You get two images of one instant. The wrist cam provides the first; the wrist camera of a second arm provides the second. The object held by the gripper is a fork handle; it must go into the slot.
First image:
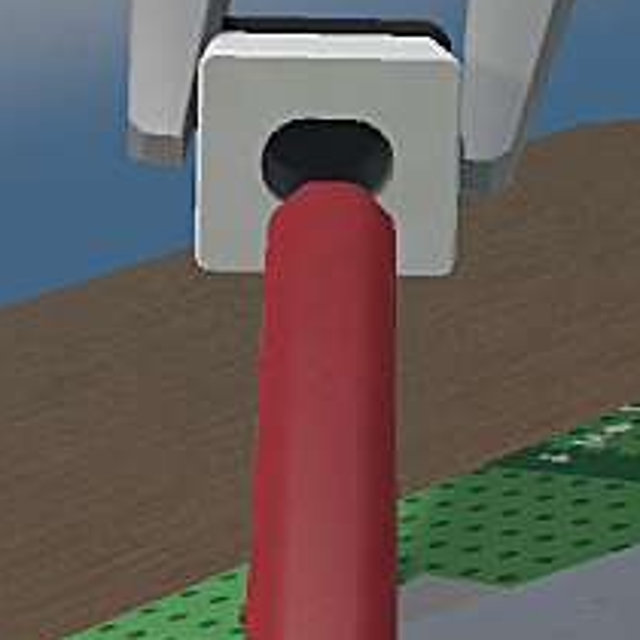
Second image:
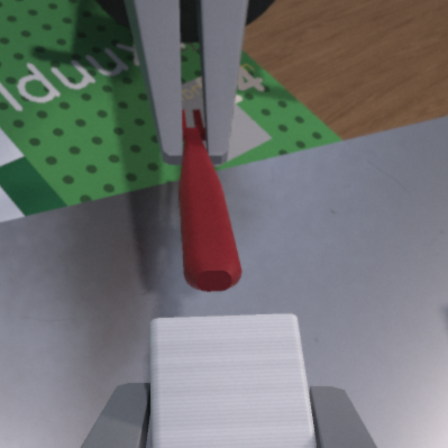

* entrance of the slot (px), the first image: [327, 164]
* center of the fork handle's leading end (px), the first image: [332, 201]
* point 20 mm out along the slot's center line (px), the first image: [332, 188]
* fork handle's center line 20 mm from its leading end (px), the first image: [328, 357]
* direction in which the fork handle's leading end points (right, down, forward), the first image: [0.06, -0.70, 0.71]
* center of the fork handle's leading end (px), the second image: [214, 281]
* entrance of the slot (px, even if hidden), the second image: [221, 346]
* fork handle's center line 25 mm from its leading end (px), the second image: [207, 233]
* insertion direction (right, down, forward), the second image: [0.06, 0.73, -0.68]
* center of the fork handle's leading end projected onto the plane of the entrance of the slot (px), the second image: [219, 351]
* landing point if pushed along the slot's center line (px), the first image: [328, 182]

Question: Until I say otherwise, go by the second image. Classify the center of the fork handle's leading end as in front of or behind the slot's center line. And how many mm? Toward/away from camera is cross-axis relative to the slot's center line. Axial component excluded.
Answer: 1.7 mm behind

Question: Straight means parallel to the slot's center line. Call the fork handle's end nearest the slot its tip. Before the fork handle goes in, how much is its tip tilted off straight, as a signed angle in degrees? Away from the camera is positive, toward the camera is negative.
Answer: -33°

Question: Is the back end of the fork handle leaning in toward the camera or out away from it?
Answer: away
